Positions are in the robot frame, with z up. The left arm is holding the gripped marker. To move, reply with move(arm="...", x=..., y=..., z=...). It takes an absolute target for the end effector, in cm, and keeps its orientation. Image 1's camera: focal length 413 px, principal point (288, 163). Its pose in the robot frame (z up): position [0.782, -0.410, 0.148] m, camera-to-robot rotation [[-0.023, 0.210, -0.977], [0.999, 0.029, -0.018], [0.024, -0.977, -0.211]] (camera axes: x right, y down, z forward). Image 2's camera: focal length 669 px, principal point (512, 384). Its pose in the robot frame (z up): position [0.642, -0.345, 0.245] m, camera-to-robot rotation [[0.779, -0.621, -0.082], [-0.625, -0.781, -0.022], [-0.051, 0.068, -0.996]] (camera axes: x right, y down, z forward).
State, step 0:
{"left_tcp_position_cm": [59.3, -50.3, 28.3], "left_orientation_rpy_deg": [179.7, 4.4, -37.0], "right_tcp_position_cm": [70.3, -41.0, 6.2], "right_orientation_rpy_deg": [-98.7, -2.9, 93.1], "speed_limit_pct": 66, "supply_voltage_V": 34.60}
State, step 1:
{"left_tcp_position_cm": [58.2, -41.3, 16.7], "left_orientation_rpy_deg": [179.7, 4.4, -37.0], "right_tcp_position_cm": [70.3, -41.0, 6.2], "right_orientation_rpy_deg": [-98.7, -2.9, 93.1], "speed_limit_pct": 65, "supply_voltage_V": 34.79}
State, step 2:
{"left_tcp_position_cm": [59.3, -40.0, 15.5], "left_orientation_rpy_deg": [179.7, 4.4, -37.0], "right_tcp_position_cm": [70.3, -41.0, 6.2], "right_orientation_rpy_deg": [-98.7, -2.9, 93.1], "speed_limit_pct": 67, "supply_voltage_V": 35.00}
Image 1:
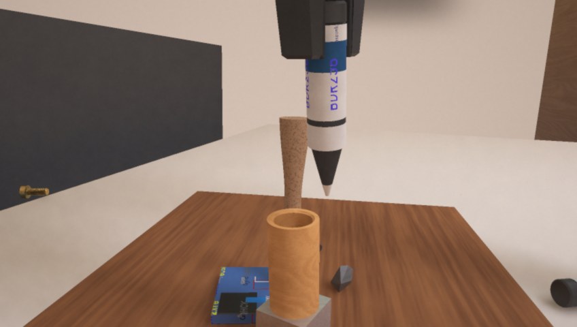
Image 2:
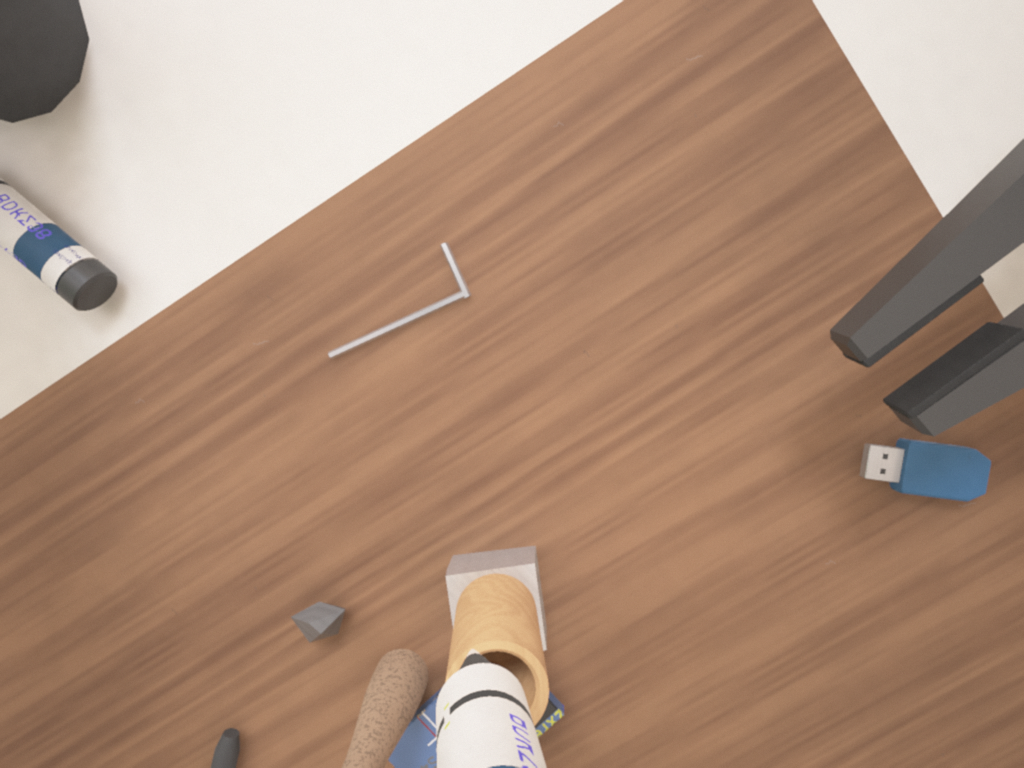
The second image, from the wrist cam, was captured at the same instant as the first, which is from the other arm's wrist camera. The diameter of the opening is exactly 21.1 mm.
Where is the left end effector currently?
[59.3, -40.0, 15.5]
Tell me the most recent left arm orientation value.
[179.7, 4.4, -37.0]
